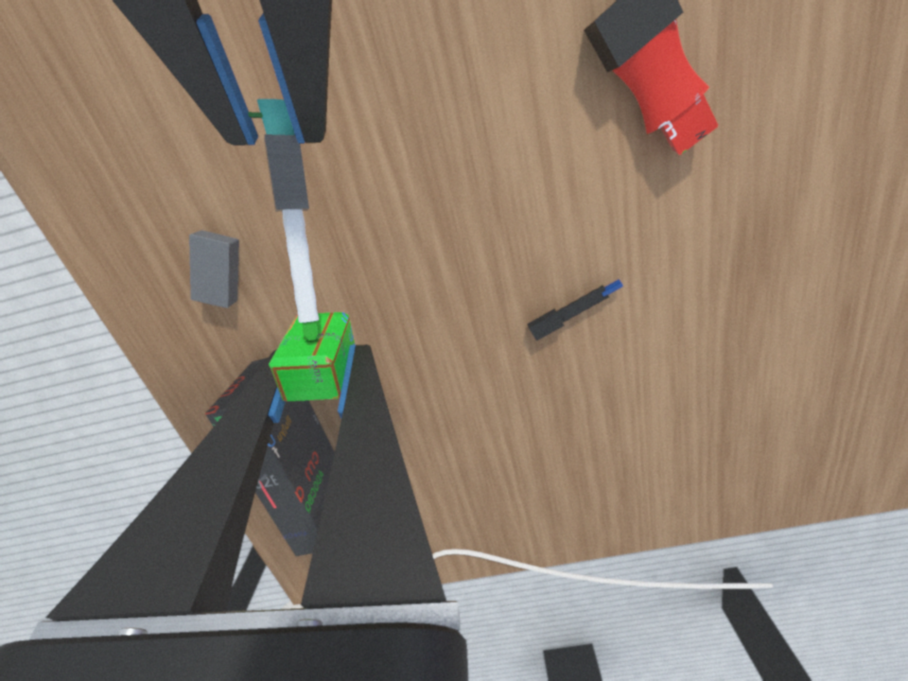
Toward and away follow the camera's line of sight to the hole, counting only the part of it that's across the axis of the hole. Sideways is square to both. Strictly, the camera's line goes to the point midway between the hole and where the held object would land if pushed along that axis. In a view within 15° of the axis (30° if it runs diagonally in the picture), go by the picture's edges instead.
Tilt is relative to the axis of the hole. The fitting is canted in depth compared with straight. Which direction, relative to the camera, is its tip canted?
Toward the camera

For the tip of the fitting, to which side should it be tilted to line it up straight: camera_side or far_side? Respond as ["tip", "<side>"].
["tip", "far_side"]

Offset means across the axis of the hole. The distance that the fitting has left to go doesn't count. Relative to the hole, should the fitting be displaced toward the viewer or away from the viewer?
Away from the viewer

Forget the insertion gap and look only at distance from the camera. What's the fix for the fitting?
Move it away from the camera.

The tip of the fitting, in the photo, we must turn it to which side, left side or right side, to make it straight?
right

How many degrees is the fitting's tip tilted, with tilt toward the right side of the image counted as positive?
-6.9°

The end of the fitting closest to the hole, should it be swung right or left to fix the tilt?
It should be swung right.
